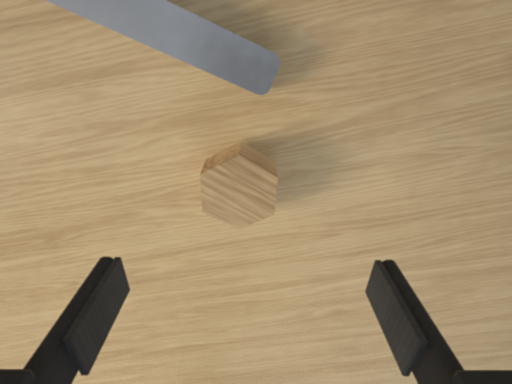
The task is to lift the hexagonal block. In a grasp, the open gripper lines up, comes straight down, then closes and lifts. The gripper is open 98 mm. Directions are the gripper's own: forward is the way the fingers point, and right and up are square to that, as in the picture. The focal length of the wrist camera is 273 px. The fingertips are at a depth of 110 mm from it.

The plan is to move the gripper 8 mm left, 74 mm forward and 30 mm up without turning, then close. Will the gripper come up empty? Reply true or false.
true
